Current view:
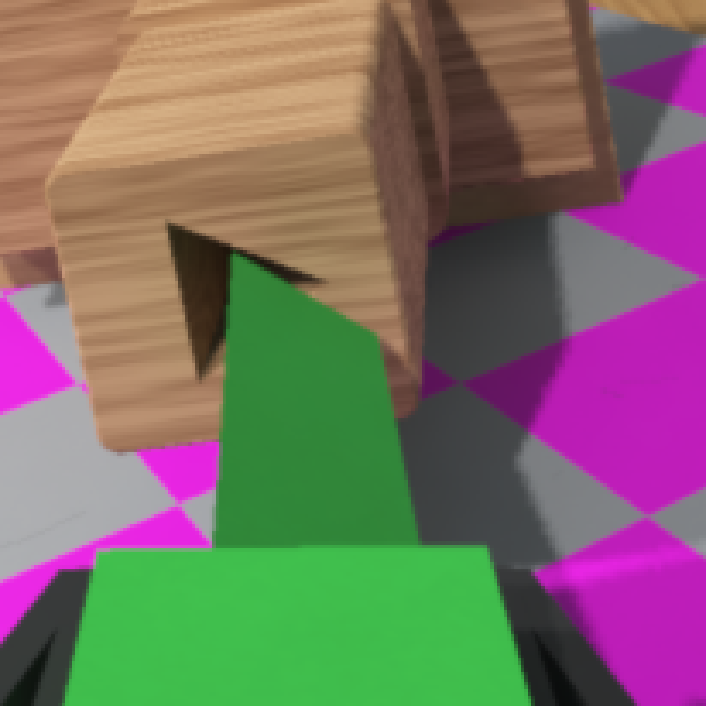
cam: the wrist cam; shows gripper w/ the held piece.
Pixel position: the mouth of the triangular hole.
(230, 295)
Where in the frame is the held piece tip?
(281, 335)
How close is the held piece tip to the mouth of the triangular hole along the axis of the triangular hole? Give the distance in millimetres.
2.7 mm
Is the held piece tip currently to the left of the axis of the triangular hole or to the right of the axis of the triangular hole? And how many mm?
right, 4.6 mm
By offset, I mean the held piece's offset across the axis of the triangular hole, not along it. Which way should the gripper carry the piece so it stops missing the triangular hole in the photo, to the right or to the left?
It should carry it to the left.
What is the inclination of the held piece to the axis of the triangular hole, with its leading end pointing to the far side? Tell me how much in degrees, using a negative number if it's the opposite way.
9.2
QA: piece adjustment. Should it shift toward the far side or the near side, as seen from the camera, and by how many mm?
Near side, 0.7 mm
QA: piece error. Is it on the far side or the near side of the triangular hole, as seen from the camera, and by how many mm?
Far side, 0.7 mm
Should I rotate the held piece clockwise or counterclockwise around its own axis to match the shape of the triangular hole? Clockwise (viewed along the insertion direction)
counterclockwise
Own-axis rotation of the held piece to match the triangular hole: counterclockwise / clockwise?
counterclockwise
